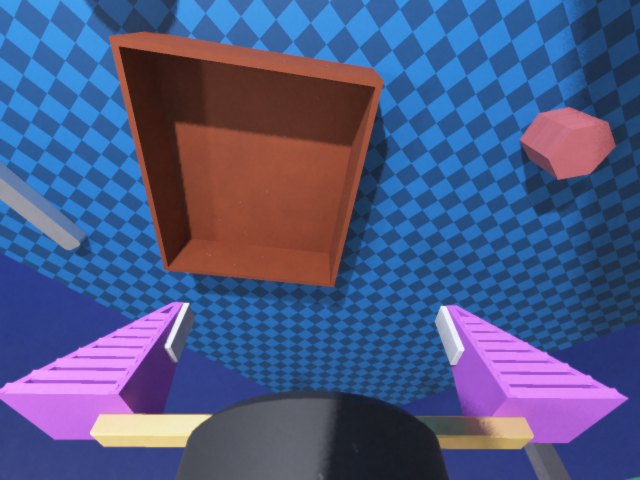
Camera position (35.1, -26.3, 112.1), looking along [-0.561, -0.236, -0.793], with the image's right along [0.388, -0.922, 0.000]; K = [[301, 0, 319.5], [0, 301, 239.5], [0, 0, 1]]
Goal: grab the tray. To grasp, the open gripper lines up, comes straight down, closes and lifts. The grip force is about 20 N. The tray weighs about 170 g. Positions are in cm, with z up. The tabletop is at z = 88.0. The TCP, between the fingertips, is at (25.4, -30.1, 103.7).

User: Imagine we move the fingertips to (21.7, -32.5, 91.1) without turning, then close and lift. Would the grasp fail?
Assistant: No

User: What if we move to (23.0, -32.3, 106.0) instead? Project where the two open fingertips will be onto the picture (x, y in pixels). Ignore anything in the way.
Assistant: (216, 400) and (460, 402)

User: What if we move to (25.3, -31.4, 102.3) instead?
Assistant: (228, 295) and (447, 298)

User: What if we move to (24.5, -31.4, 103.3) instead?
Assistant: (219, 322) and (444, 325)

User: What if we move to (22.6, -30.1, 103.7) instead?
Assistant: (184, 344) and (402, 347)

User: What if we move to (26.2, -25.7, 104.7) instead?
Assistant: (59, 289) and (357, 293)

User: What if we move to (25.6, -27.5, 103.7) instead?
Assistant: (126, 290) and (386, 293)

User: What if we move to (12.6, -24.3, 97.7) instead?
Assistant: (116, 329) and (252, 331)

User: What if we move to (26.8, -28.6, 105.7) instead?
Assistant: (132, 322) and (442, 326)
